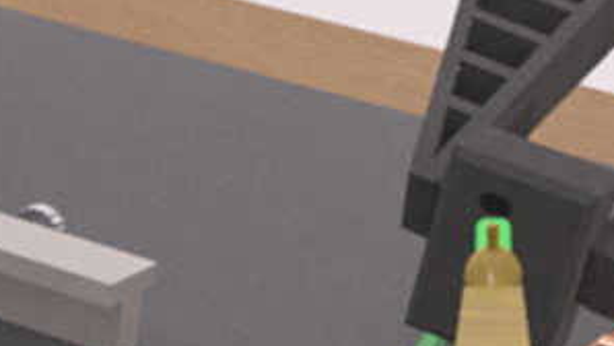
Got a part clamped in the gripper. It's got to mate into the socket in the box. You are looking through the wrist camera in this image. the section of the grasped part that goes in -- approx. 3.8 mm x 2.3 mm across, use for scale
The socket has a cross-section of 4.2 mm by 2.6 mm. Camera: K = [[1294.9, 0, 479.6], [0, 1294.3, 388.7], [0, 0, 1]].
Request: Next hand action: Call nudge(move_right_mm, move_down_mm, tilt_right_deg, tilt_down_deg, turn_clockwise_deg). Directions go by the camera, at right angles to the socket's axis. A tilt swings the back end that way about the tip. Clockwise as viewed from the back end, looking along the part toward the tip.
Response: nudge(-2.5, -0.6, -16, -11, 16)
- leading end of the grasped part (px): (493, 227)
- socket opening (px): (494, 206)
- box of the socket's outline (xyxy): [478, 193, 510, 218]
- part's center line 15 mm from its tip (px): (493, 286)
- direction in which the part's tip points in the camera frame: [0.01, -0.52, 0.86]
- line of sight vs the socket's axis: 20°
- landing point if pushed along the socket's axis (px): (514, 212)
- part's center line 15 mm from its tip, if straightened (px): (453, 258)
